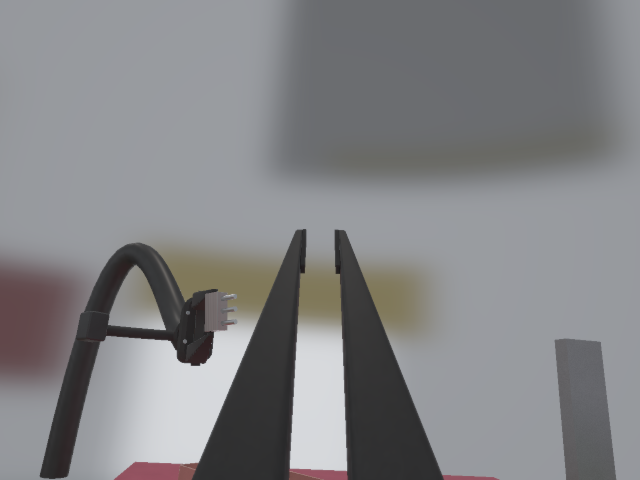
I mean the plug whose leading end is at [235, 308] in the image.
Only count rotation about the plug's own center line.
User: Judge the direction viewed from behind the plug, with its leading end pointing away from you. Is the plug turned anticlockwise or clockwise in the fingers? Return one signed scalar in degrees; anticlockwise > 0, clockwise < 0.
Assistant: -7

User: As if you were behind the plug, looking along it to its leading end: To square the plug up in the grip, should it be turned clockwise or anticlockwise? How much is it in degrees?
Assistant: 7° anticlockwise
